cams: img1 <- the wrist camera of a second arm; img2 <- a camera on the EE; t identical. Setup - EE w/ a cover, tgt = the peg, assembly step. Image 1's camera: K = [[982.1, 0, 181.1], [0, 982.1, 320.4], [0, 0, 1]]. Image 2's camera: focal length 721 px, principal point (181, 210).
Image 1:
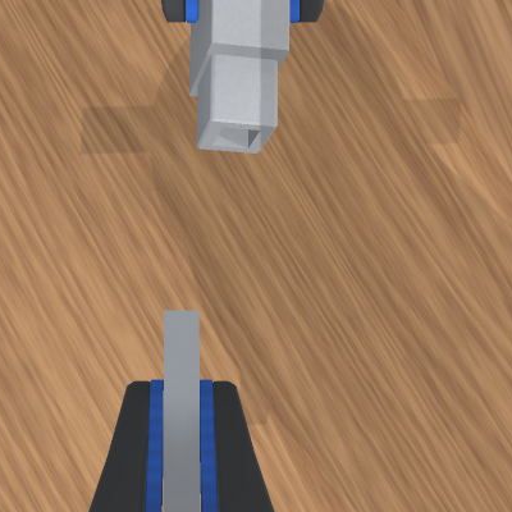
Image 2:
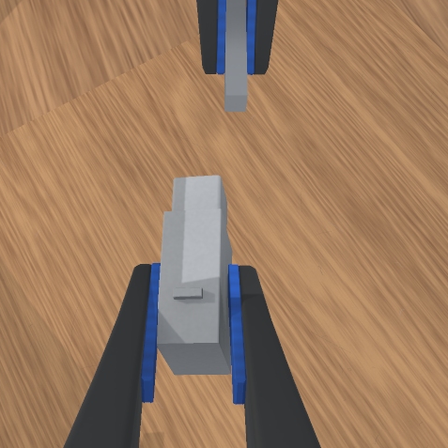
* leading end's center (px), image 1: (235, 138)
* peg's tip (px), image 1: (181, 317)
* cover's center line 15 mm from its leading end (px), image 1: (237, 33)
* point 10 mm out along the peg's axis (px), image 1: (181, 245)
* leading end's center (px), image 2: (201, 190)
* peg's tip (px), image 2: (235, 103)
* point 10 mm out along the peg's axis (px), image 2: (236, 144)
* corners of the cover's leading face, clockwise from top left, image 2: (172, 176), (220, 173), (227, 202), (182, 205)
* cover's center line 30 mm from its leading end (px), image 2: (195, 341)
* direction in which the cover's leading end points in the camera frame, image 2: [0.04, -0.87, 0.50]
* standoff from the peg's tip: 23.2 mm
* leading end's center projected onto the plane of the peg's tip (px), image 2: (202, 88)
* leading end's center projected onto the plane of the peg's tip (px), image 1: (238, 305)

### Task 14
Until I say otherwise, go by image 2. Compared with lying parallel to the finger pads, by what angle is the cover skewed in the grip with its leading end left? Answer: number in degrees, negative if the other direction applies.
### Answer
-1

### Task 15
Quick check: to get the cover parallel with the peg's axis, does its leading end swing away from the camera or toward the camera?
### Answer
toward

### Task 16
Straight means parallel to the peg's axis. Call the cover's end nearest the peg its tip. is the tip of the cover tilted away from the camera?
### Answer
yes

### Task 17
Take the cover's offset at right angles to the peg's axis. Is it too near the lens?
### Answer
Yes

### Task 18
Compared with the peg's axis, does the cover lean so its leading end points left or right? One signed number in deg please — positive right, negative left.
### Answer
1

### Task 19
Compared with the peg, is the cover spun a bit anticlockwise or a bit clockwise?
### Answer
anticlockwise

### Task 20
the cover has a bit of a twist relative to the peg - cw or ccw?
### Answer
ccw

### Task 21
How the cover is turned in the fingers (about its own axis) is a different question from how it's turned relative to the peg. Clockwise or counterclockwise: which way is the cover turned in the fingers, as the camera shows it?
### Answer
counterclockwise

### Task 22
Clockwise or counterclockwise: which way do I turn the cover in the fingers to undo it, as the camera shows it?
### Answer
clockwise
